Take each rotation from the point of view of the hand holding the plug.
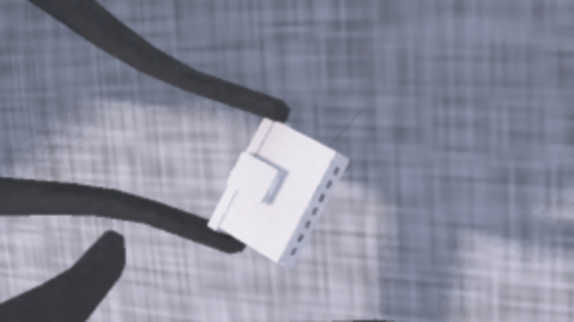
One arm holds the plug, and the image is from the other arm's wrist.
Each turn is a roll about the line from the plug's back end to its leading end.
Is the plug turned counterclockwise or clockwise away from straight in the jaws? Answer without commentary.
Counterclockwise
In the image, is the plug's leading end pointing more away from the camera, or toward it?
Toward
